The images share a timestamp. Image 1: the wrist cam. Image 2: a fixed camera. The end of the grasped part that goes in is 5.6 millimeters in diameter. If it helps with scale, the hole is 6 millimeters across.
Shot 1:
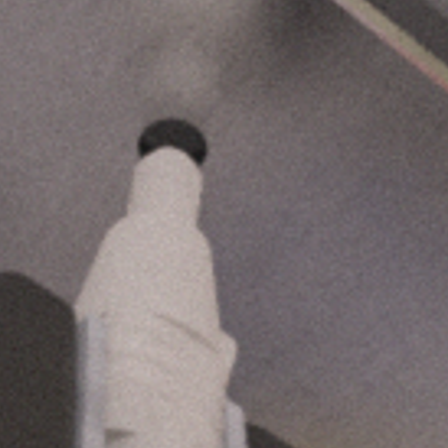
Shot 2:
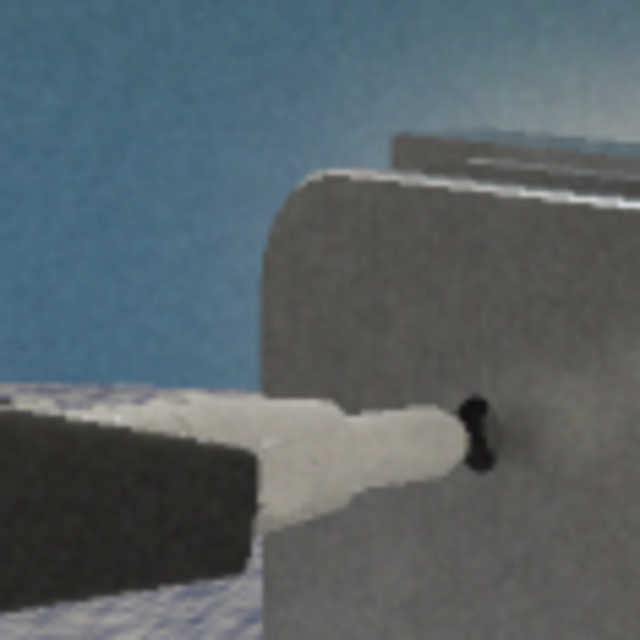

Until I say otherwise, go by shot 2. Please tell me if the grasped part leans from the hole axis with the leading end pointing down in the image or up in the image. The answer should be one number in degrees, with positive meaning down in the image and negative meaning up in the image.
0.0
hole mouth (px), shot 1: (172, 148)
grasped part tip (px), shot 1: (169, 165)
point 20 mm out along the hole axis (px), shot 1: (152, 299)
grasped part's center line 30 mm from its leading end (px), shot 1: (132, 417)
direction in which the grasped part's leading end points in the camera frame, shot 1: [0.09, -0.65, 0.75]
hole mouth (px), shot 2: (478, 434)
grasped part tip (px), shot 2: (453, 439)
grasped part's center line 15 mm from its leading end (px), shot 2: (296, 459)
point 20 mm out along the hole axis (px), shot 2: (270, 461)
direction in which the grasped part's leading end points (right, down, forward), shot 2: [0.80, -0.09, 0.59]
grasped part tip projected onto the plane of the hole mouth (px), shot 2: (478, 436)
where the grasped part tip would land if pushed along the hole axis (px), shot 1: (171, 149)
